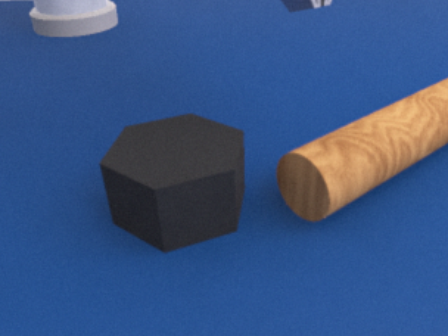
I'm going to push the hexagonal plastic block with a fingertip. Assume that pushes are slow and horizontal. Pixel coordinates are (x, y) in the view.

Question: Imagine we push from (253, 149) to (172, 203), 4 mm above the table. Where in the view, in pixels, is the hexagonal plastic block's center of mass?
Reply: (179, 176)

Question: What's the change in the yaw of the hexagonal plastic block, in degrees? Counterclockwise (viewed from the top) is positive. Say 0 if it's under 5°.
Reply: 0
